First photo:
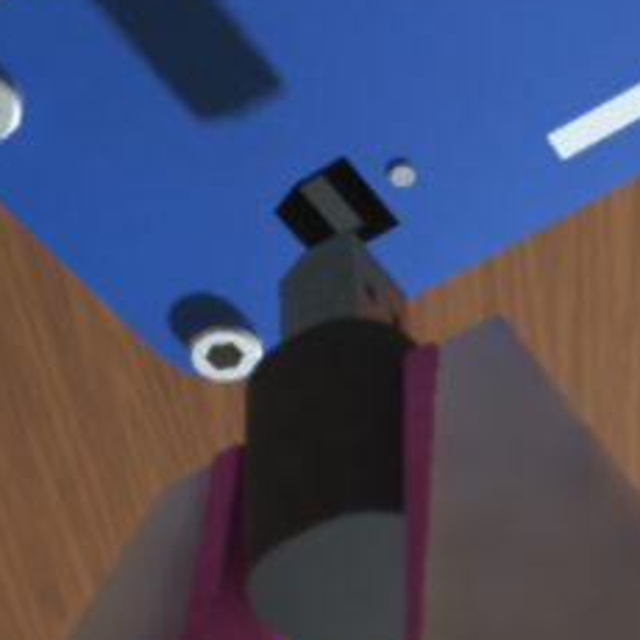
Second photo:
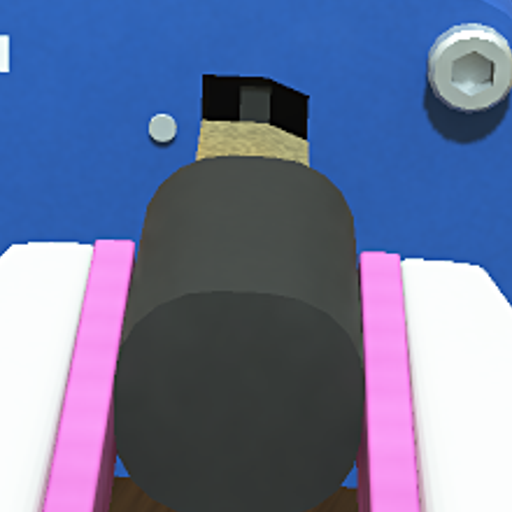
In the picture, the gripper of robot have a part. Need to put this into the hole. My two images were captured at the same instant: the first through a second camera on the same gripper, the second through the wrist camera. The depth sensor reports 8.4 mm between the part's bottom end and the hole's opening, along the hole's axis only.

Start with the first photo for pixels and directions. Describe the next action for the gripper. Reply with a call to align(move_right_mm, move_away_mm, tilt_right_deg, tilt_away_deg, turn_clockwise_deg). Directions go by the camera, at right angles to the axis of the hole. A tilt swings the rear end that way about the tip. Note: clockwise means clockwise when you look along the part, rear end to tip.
align(0.0, -0.2, 0, 0, 0)
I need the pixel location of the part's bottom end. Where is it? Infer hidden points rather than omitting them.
(338,280)
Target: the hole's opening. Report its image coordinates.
(333,212)
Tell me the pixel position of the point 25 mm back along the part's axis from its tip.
(359,532)
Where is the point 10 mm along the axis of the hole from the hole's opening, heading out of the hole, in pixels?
(339,291)
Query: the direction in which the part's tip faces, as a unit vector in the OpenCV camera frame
[-0.08, -0.60, 0.80]
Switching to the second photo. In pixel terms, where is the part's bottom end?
(253,175)
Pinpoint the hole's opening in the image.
(253,131)
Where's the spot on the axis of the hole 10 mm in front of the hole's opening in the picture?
(250,187)
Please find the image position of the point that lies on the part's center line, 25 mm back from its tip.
(241,362)
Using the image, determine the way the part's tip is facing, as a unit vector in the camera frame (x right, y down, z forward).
[0.01, -0.33, 0.94]
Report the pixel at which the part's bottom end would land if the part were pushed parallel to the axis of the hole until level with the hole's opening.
(256,128)
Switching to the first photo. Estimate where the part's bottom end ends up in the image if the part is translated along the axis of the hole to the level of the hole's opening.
(332,215)
